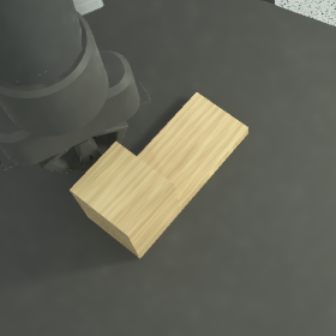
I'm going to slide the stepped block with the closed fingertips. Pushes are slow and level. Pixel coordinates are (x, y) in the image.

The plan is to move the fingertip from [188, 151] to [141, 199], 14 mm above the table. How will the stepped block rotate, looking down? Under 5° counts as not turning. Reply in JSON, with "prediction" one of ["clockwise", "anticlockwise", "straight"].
{"prediction": "straight"}
